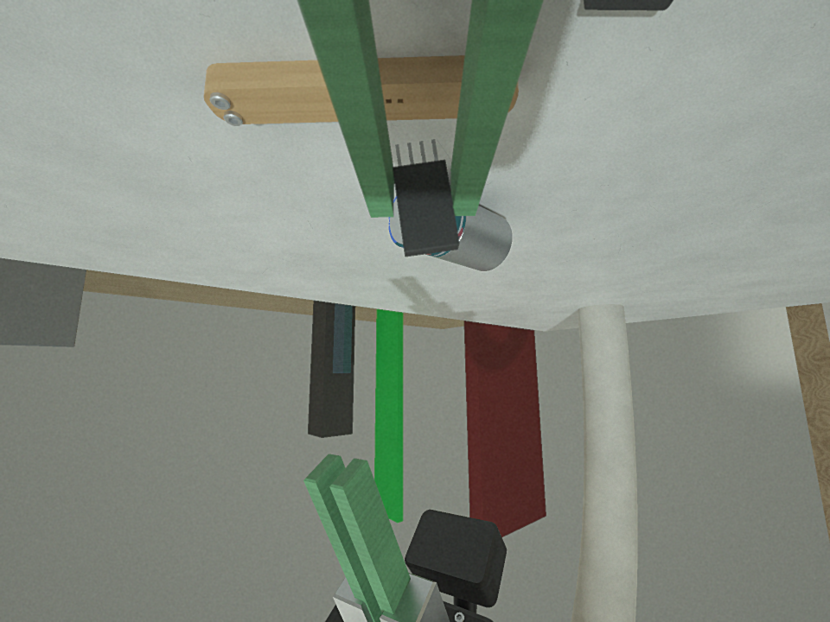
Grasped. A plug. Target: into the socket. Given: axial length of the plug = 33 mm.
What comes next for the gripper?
Tilt the plug's back end 7.5° to the left, pivoting on its leading end. Shift the plug 9 mm to the left and 4 mm further from the camera. Then push it straight in.
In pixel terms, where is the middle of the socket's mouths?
(383, 101)
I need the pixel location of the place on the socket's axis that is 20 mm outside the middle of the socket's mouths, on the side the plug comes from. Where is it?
(382, 161)
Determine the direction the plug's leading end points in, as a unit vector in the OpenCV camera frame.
[-0.14, -0.98, 0.17]
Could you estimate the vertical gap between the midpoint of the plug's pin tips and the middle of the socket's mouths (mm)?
17 mm
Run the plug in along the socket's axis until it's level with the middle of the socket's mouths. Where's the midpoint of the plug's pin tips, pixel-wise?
(414, 91)
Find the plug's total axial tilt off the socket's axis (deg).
7.5°
